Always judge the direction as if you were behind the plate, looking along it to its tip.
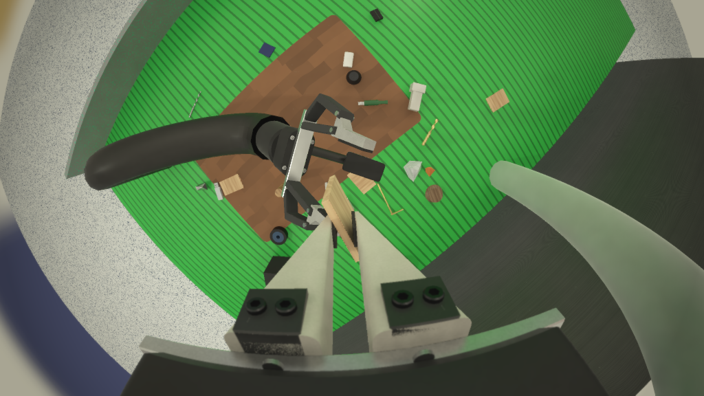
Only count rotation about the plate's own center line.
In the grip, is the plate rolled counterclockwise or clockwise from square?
Counterclockwise
